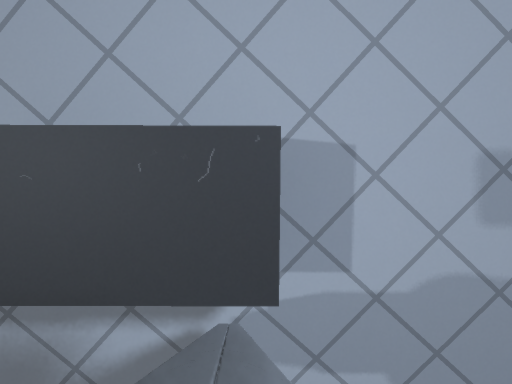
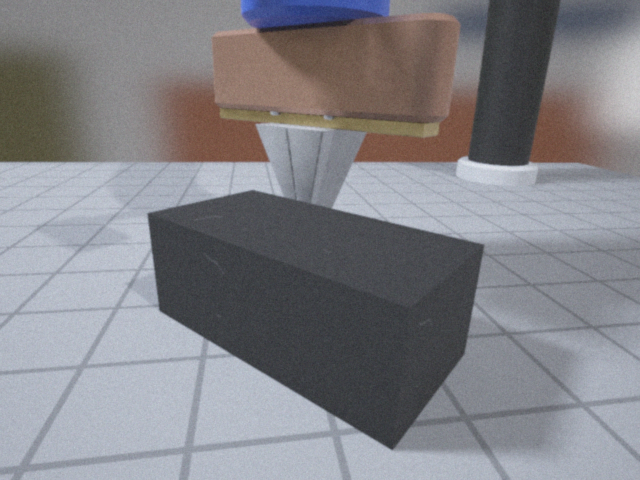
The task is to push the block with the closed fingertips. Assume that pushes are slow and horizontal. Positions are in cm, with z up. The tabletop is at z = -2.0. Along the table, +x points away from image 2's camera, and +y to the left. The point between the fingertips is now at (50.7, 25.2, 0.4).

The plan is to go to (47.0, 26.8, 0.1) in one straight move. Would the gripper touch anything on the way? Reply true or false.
true
